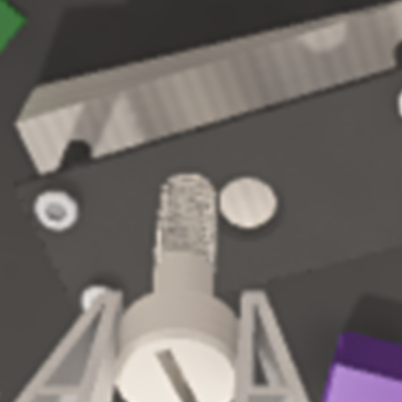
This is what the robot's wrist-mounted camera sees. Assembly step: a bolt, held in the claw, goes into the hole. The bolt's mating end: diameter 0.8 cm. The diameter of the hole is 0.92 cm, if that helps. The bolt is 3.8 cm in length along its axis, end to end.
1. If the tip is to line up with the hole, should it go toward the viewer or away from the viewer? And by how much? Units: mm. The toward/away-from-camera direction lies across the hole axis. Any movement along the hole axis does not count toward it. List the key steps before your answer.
Tip at [188, 195], hole at [247, 206]
Gap along the axis ≈ 17.3 mm
Pushed straight in, it lands at [197, 146]
Its miss has a component of 53.0 px toward the viewer
Scale that way ≈ 5.7 px/mm
Offset = 53.0 / 5.7 = 9.3 mm
So: 9.3 mm away

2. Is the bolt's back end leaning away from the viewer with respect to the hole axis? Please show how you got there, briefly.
If it were straight, the bolt would be seen about 27° from end-on
It's seen about 35° from end-on
Its back end leans 35 - 27 = 8° away from the viewer, so its tip points toward the viewer
So: Yes

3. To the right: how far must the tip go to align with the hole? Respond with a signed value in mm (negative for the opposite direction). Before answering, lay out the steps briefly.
Tip at [188, 195], hole at [247, 206]
Gap along the axis ≈ 17.3 mm
Pushed straight in, it lands at [197, 146]
Its miss has a component of 57.1 px to the left
Scale that way ≈ 6.27 px/mm
Offset = 57.1 / 6.27 = 9.1 mm
So: +9.1

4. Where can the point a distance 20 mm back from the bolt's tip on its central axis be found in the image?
[183, 283]

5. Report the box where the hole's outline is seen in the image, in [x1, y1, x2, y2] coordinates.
[219, 181, 275, 231]

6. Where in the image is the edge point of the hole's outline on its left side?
[219, 203]

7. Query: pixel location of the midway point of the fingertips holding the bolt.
[183, 312]

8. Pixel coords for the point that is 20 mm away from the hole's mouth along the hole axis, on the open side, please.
[242, 268]

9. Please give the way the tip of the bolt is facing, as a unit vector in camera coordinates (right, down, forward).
[-0.04, -0.68, 0.74]
